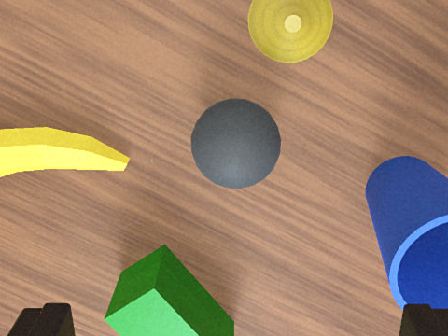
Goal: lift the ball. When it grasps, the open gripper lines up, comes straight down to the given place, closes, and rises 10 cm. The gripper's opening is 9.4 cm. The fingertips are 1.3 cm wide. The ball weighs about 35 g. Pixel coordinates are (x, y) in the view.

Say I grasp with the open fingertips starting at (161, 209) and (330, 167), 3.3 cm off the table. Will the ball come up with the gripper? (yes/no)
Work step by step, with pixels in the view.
Way in: clear.
The fingers overlap it by 0.8 cm from their tips.
They meet a corner or a slope.
That's too steep for friction to hold.
Answer: no
